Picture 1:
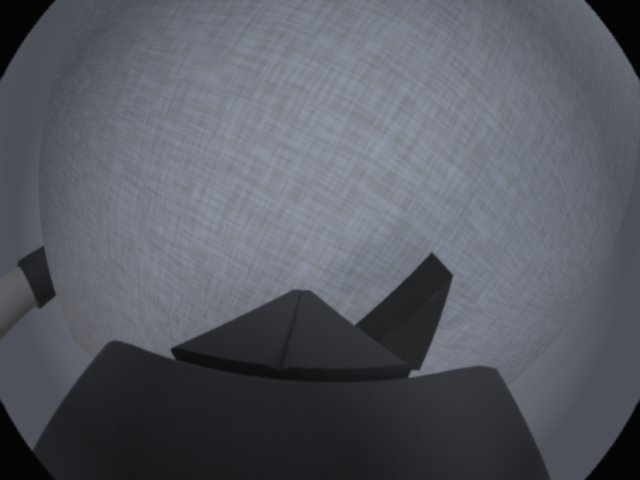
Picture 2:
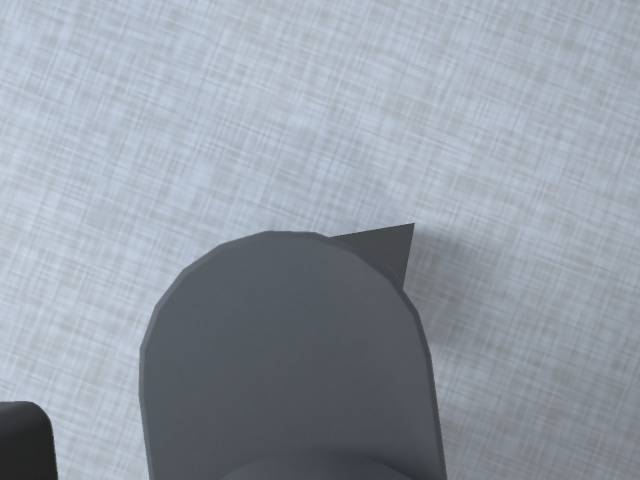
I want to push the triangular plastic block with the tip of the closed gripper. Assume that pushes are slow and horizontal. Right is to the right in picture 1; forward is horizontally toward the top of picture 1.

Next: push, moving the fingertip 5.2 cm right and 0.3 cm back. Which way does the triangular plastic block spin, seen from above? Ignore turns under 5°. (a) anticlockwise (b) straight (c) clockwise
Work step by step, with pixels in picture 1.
The push goes from (302, 301) to (413, 305).
In picture 1, it goes mostly right.
The center of mass is at (401, 328). Projected to the push's height, it's at (399, 323).
The push's line passes above the center of mass.
Pushing right, above the center of mass, turns it clockwise.
Answer: c
